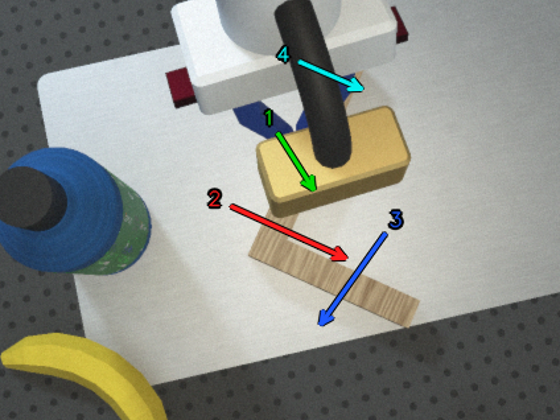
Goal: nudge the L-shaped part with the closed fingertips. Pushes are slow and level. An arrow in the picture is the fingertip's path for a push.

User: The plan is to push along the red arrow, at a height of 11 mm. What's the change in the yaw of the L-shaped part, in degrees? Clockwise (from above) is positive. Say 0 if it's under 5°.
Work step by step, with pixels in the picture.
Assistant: The push goes from (231, 206) to (344, 257).
In the picture, it goes mostly right.
The center of mass is at (322, 205).
The push's line passes below the center of mass.
Pushing right, below the center of mass, turns it counterclockwise.
Answer: -35
